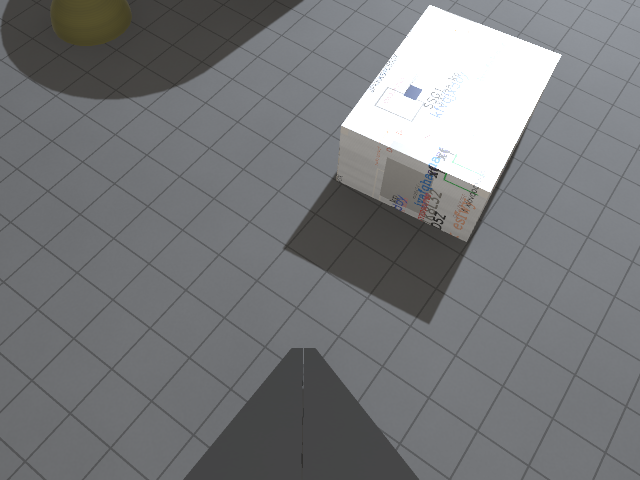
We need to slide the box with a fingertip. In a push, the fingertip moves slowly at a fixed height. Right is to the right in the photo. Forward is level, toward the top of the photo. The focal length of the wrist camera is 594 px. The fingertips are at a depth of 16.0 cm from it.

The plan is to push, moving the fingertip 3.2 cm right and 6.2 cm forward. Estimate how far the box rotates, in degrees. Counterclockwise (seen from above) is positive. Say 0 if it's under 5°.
0

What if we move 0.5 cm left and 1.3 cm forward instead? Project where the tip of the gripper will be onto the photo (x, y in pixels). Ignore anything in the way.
(286, 318)

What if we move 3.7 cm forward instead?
(305, 245)

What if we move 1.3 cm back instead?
(302, 411)
